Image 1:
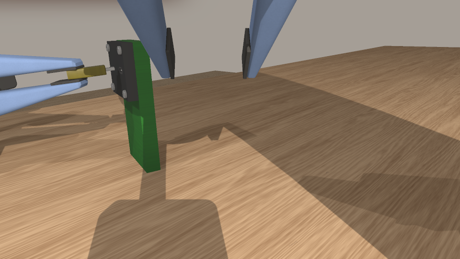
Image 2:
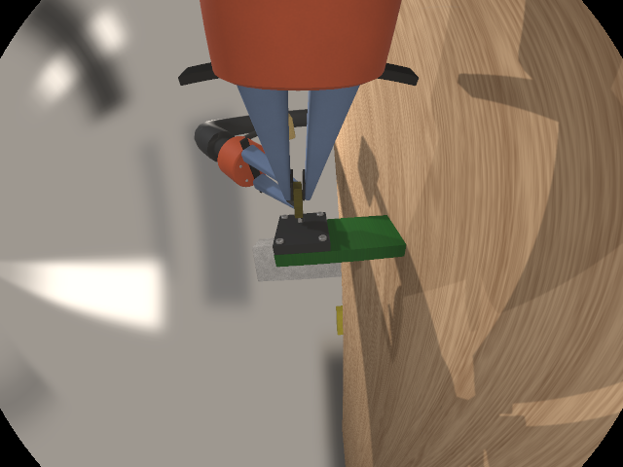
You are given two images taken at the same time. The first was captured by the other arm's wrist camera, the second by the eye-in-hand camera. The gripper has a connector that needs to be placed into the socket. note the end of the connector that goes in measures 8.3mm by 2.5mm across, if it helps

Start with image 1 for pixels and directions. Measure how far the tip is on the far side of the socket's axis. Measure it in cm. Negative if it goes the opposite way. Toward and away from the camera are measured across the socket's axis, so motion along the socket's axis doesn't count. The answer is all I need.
0.6

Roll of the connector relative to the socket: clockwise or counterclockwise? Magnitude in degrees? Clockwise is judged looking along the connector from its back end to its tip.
Can't tell exactly from this view: somewhere between 16.0° clockwise and 29.0° counterclockwise. A closer look or another angle would help.

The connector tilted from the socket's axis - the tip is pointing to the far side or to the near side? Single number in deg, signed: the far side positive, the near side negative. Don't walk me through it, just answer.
-8.6

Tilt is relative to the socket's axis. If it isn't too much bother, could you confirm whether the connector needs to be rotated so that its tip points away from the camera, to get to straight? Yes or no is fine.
Yes

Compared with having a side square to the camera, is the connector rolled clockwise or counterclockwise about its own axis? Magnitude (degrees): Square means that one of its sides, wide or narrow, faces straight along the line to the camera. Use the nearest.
Unclear from this view: probably between 37.0° clockwise and 8.0° counterclockwise. A closer look or another angle would help.
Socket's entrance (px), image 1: (120, 70)
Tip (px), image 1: (114, 68)
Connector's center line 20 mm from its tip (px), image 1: (88, 71)
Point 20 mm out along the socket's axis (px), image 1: (94, 72)
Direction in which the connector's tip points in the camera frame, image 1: [0.92, -0.20, 0.33]
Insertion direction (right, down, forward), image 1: [0.86, -0.17, 0.47]
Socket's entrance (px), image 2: (301, 219)
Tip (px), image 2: (299, 220)
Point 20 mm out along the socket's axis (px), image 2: (299, 200)
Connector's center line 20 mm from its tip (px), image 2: (298, 201)
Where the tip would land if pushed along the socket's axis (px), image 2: (299, 223)
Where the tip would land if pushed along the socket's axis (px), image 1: (118, 68)

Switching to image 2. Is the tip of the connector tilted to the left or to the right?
The tip is tilted to the left.
